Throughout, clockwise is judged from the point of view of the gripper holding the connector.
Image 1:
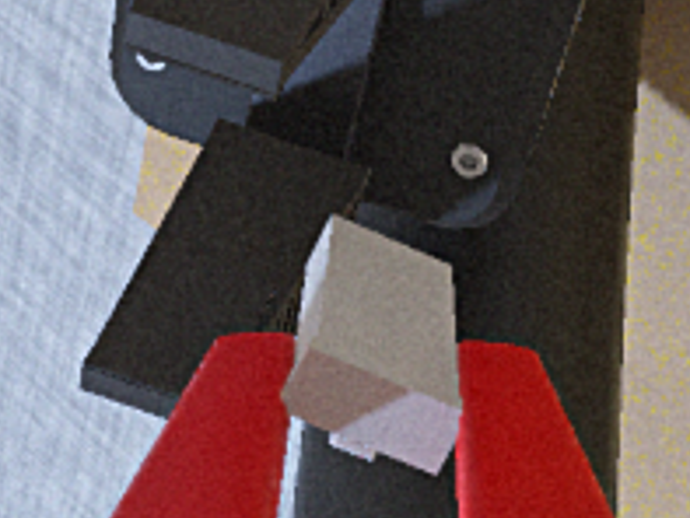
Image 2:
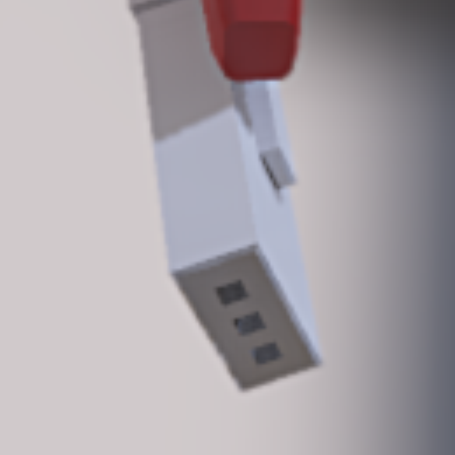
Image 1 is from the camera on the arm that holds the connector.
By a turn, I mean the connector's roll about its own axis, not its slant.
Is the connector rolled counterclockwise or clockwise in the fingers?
Clockwise

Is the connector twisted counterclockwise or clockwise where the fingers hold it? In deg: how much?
23 degrees clockwise
